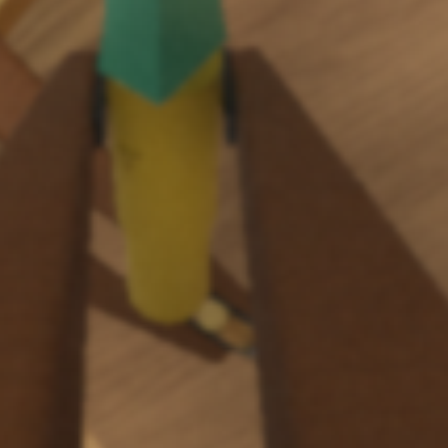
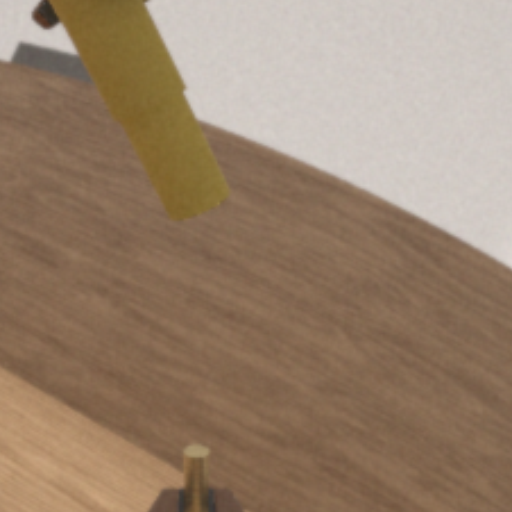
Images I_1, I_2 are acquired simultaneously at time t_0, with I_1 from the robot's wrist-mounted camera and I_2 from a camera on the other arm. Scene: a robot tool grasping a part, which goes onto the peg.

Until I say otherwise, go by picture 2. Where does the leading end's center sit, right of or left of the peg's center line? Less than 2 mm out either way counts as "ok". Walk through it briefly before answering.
Leading end at (200, 205), peg at (196, 451)
Gap along the axis ≈ 57.8 mm
Pushed straight on, it lands at (198, 447)
Its miss has a component of 1.4 px right
Scale that way ≈ 4.13 px/mm
Offset = 1.4 / 4.13 = 0.3 mm
=> ok
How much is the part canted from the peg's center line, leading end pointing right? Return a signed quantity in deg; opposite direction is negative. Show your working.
Leading end at (200, 205)
30 mm back along its center line: (136, 77)
If it were straight, that would be at (202, 63)
The difference has a component of 64.8 px left
At about 5.13 px/mm, that's 64.8 / 5.13 = 12.6 mm
Its tail end leans asin(12.6 / 30) = 25° that way, so its leading end points right
=> +25
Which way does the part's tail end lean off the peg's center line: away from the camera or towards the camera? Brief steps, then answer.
If it were straight, the part would be seen about 82° from end-on
It's seen about 76° from end-on
Its tail end leans 82 - 76 = 6° towards the camera, so its leading end points away from the camera
=> Towards
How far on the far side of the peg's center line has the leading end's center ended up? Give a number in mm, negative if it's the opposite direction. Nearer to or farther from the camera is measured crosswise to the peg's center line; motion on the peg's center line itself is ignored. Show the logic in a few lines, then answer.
Leading end at (200, 205), peg at (196, 451)
Gap along the axis ≈ 57.8 mm
Pushed straight on, it lands at (198, 447)
Its miss has a component of 3.5 px away from the camera
Scale that way ≈ 2.07 px/mm
Offset = 3.5 / 2.07 = 1.7 mm
=> +1.7
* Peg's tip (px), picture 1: (212, 315)
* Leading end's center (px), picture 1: (168, 288)
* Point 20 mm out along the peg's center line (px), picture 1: (197, 305)
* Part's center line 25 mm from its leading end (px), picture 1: (166, 203)
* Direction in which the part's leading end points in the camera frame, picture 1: [-0.02, 0.68, 0.73]
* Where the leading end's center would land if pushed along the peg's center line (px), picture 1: (217, 321)
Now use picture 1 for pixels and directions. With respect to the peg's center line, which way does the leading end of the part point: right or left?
Left
